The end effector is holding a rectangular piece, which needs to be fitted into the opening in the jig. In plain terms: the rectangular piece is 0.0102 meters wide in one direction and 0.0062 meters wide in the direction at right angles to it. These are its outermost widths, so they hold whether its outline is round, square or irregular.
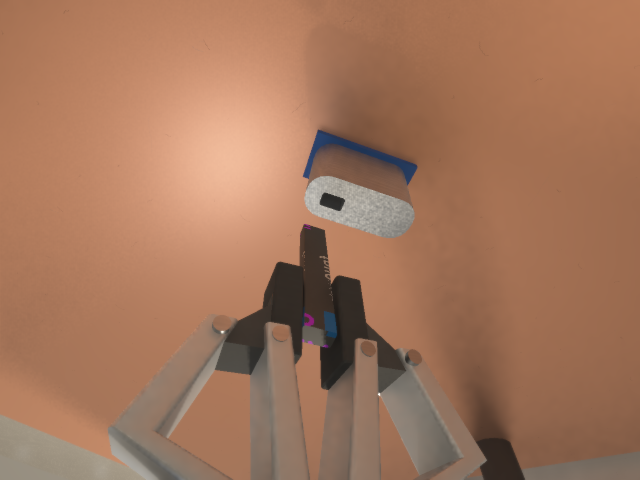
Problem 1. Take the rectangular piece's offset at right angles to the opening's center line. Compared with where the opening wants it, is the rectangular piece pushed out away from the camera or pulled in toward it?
Pushed out

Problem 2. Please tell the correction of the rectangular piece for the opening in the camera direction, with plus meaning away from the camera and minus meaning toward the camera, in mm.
-5.5 mm

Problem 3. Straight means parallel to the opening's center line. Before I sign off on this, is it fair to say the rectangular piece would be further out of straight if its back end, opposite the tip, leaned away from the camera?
No

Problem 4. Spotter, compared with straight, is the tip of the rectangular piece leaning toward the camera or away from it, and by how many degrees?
Away from the camera, 9°

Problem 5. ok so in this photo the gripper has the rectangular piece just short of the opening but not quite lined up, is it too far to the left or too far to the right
too far to the left

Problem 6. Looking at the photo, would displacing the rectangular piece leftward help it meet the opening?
No

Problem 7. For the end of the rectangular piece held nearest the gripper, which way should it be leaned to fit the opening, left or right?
left

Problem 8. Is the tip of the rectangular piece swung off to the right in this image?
No.

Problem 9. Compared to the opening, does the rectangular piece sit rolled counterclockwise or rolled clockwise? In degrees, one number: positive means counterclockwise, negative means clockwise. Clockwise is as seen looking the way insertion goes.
-2

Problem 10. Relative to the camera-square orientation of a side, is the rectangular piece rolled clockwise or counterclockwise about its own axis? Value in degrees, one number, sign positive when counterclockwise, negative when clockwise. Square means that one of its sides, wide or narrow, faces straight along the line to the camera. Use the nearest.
-22
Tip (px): (312, 232)
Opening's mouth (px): (332, 201)
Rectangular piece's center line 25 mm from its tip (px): (313, 262)
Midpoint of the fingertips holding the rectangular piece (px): (311, 286)
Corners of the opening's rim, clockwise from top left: (323, 191), (346, 199), (340, 211), (318, 204)
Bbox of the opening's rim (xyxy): [318, 191, 346, 211]
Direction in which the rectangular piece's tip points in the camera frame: [-0.04, -0.48, 0.87]
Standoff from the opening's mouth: 1.99 cm
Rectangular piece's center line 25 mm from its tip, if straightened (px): (306, 269)
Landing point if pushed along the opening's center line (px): (316, 209)
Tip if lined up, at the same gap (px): (329, 224)
